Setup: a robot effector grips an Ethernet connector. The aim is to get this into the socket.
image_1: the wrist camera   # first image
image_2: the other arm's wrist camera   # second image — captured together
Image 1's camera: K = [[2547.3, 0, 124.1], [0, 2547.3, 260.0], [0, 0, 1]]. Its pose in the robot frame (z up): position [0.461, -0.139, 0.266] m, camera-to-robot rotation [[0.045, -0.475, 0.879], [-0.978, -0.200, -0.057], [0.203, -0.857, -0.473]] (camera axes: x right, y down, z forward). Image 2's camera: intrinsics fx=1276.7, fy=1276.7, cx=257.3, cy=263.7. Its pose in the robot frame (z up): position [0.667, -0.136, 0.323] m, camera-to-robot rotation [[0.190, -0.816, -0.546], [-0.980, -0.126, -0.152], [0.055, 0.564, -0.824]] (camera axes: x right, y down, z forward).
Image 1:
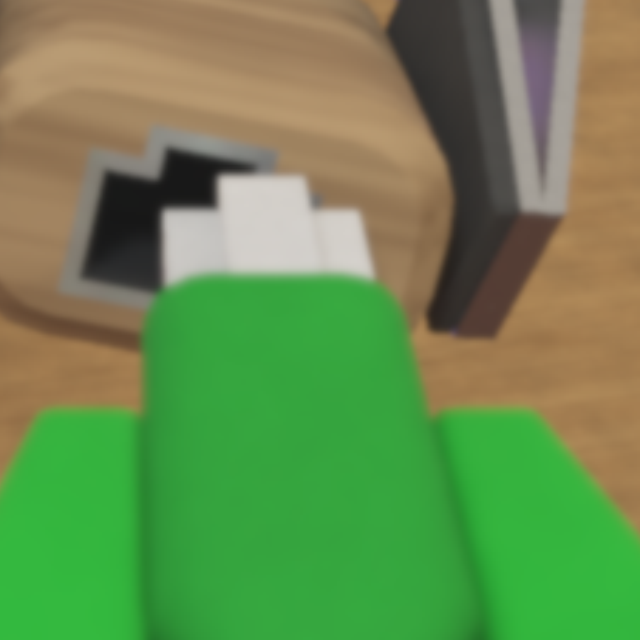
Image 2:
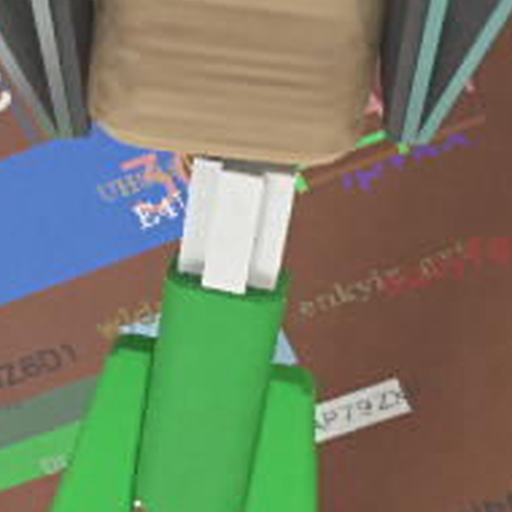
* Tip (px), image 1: (259,260)
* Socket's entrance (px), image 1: (189,243)
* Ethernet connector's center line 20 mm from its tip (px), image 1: (278,403)
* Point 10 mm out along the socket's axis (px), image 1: (197,302)
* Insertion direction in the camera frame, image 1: [-0.02, -0.34, 0.94]
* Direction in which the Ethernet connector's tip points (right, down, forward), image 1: [0.00, -0.38, 0.92]
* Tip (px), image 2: (249,155)
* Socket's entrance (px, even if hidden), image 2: (216,130)
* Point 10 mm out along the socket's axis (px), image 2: (204,210)
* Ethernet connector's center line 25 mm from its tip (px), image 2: (217,340)
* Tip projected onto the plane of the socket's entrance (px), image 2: (252,136)
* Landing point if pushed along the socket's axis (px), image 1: (257,246)
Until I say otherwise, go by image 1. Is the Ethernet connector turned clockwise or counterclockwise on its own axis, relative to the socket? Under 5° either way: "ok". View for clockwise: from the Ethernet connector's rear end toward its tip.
Counterclockwise
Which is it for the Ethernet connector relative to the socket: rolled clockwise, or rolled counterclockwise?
Counterclockwise
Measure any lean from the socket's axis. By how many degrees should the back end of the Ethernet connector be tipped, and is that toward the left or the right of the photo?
2°, toward the right.
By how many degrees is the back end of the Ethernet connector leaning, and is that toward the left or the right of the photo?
2°, toward the left.
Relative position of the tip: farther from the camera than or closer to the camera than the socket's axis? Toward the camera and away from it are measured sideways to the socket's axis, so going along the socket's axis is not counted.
Farther
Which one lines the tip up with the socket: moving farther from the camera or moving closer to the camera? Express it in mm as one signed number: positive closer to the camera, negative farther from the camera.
0.9
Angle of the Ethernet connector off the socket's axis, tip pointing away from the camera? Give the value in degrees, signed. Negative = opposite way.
-2
